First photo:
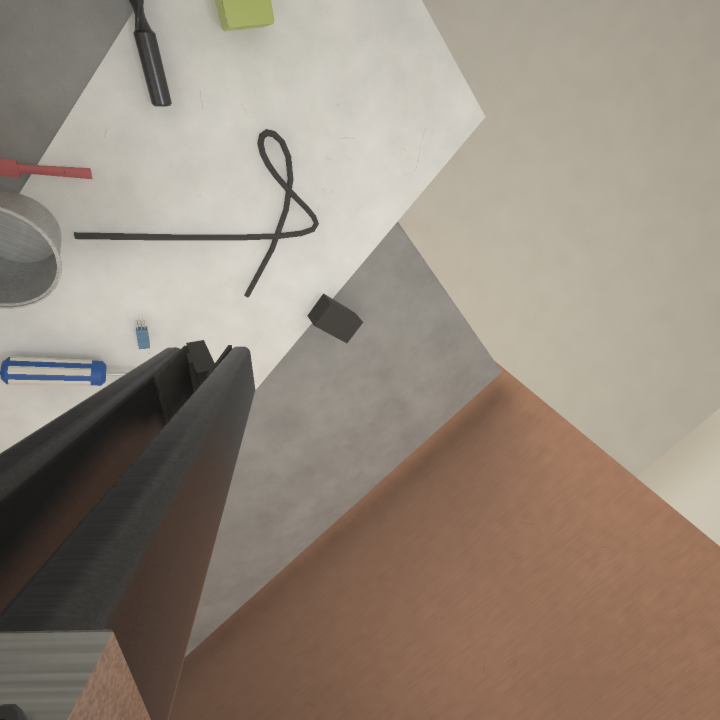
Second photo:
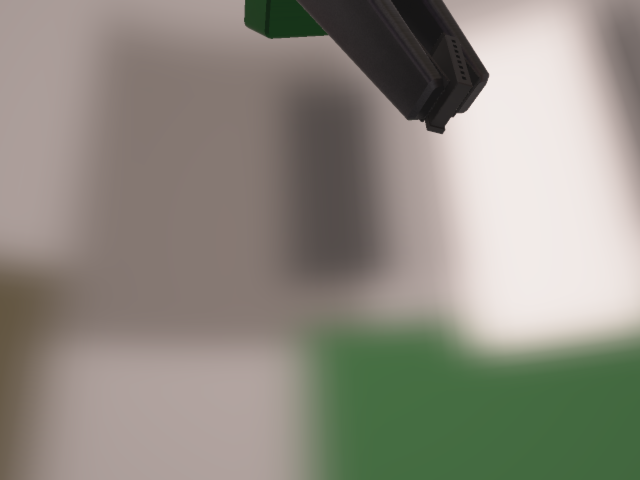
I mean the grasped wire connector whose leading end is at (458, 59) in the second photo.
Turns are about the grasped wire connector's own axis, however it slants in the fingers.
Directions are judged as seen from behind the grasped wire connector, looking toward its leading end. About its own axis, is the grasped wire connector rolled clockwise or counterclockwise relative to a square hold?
counterclockwise
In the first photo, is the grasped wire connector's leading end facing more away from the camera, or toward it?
away
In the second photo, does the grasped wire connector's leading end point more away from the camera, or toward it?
toward
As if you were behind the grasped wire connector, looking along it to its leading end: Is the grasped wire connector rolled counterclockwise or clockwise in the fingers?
counterclockwise
